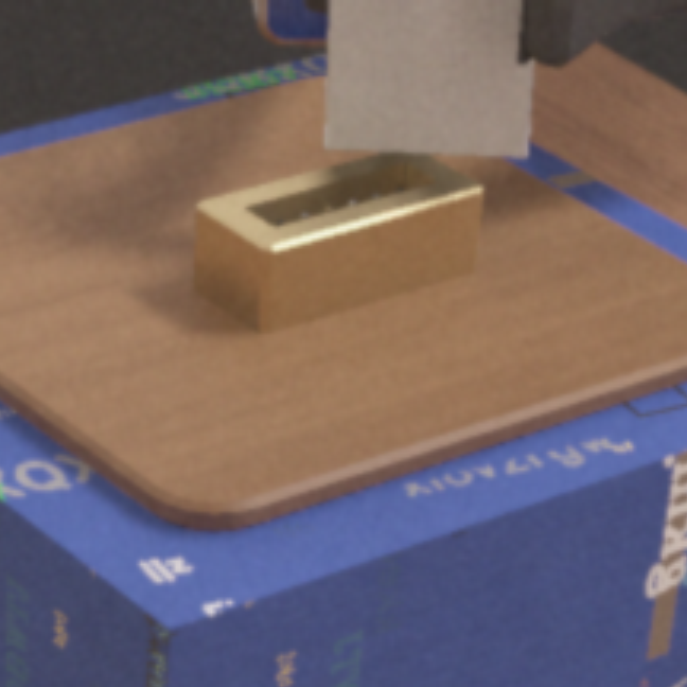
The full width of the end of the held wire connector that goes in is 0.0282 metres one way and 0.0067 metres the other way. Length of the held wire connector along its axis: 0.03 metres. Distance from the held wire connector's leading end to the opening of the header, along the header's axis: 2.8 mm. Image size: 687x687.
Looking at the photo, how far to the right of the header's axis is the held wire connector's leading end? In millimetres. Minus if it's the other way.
11
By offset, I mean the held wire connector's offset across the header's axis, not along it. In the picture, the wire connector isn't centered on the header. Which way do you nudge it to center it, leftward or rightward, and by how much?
Leftward, 11 mm
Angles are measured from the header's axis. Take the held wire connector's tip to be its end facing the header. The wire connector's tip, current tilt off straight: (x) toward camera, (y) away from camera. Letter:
x
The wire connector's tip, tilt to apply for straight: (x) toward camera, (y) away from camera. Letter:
y
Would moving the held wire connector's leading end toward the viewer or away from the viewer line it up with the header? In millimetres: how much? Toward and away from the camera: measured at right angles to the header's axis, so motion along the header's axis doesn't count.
12 mm toward
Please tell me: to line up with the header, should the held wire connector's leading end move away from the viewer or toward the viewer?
toward
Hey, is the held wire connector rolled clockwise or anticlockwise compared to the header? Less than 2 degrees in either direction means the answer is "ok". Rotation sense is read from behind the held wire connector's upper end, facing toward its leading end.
clockwise
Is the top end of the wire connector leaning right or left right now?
Left
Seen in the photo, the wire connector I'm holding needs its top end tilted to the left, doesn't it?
No
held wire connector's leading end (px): [426, 145]
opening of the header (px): [341, 194]
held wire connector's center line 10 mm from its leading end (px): [429, 76]
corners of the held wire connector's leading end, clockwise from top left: [326, 132], [527, 141], [527, 159], [324, 150]
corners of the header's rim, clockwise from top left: [241, 207], [406, 162], [440, 181], [274, 228]
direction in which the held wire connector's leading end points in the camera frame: [-0.01, 0.83, 0.56]
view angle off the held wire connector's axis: 68 degrees
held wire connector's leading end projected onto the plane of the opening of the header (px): [424, 164]
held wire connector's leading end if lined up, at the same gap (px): [343, 175]
